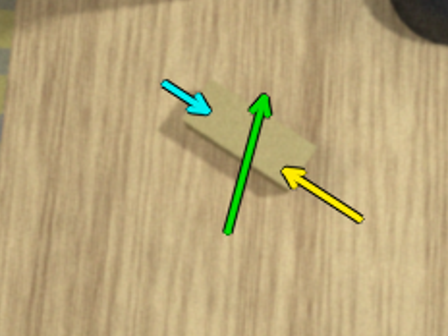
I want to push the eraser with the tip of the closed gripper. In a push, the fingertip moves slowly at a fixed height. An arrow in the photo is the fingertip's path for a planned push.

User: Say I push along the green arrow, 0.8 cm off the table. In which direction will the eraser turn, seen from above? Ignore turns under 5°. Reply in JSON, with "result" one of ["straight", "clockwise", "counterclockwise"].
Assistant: {"result": "counterclockwise"}
